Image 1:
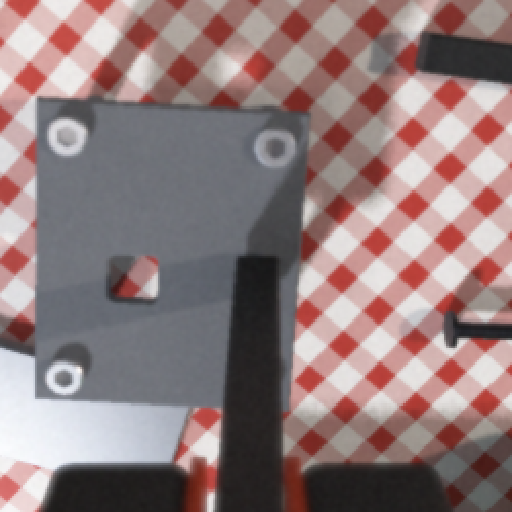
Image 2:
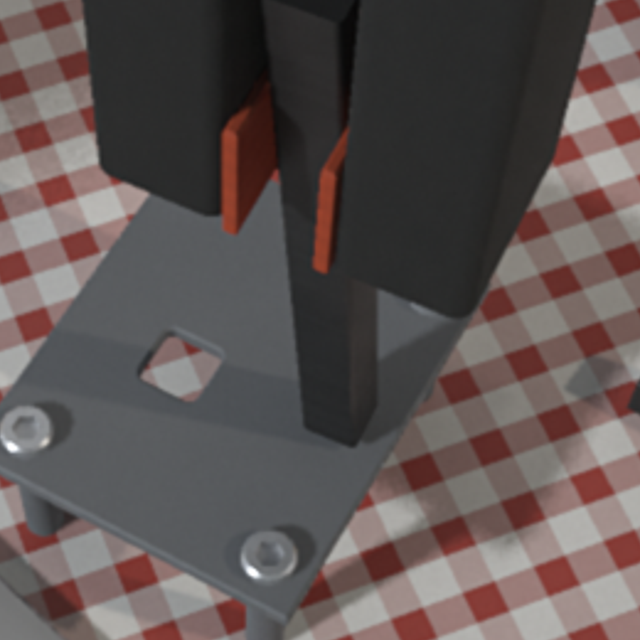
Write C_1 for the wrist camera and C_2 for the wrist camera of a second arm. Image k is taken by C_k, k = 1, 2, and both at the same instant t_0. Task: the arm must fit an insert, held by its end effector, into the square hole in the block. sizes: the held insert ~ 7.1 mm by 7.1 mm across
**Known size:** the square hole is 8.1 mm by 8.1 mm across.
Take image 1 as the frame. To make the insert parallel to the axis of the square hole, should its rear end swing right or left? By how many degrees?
1° right
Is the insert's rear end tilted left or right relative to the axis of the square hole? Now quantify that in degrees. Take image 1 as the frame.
1° left
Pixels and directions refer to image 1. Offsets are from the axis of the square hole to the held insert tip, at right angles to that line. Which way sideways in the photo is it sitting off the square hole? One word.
right
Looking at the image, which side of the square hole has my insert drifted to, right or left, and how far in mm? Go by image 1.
Right, 20 mm
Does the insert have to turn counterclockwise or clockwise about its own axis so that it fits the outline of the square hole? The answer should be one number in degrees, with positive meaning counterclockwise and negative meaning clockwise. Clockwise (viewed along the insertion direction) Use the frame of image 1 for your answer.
-3
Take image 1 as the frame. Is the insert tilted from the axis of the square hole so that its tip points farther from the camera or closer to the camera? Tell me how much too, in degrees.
7° closer
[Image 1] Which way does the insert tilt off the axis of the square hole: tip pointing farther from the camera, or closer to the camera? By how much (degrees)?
7° closer
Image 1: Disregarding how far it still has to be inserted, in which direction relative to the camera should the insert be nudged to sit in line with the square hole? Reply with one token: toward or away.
away
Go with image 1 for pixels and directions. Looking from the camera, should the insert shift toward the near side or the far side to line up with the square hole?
Far side
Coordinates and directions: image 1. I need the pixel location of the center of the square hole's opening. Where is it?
(133, 279)
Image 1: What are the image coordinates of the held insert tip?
(257, 275)
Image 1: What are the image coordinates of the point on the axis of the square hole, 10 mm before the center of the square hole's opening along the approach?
(124, 304)
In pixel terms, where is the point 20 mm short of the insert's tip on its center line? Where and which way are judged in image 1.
(255, 345)
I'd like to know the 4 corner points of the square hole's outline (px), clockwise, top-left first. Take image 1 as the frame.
(109, 255), (158, 257), (156, 303), (108, 300)
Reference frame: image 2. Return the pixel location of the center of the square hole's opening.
(180, 364)
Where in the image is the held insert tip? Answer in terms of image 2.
(340, 413)
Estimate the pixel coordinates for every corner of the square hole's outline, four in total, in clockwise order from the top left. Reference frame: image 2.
(169, 325), (226, 353), (192, 403), (135, 374)
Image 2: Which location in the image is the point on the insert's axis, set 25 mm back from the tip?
(336, 319)
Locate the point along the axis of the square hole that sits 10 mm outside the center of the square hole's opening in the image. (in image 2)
(179, 320)
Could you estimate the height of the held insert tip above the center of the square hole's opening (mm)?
2
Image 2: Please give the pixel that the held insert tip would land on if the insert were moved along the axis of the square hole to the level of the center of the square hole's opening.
(339, 421)
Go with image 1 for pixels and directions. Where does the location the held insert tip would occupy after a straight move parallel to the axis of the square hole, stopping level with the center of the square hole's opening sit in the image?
(257, 271)
